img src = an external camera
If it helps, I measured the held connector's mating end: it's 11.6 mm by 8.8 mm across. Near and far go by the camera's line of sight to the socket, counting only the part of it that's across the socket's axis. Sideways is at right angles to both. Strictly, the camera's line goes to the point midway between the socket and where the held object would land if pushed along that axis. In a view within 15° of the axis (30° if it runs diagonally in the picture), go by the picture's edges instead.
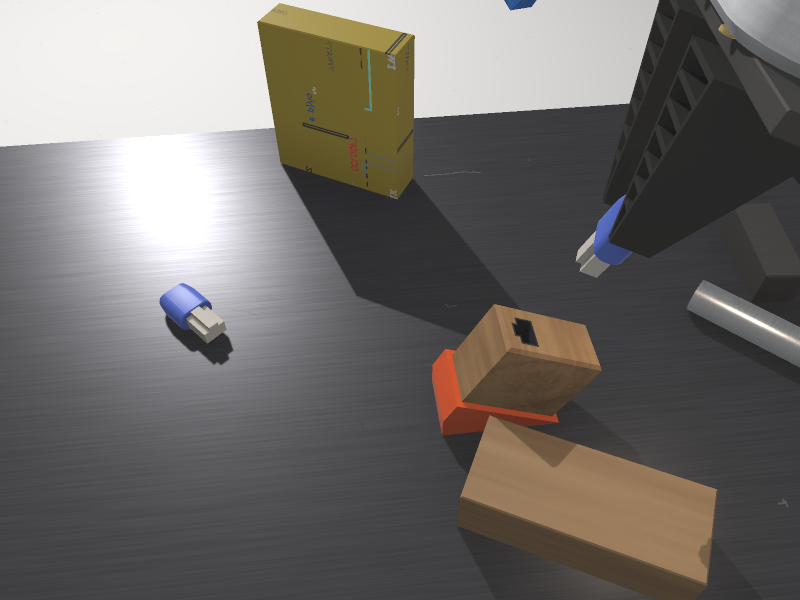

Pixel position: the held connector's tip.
(590, 261)
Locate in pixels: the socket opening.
(526, 332)
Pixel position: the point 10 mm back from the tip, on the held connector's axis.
(603, 248)
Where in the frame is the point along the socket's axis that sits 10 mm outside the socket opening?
(540, 316)
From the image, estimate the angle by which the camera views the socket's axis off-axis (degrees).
53°
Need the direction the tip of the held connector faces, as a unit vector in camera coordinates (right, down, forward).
[-0.20, 0.40, 0.89]
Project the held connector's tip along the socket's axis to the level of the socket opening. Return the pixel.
(526, 332)
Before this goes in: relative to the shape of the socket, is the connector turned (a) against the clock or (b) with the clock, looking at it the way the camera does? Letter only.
b
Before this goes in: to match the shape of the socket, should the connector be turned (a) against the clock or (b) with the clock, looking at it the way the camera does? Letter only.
a
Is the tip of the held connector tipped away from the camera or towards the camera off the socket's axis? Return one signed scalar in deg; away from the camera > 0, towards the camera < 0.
23
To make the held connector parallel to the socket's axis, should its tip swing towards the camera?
yes
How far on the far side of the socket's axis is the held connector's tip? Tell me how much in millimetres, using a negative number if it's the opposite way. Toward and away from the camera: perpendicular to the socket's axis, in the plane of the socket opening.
0
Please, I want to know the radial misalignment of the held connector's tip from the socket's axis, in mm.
0 mm
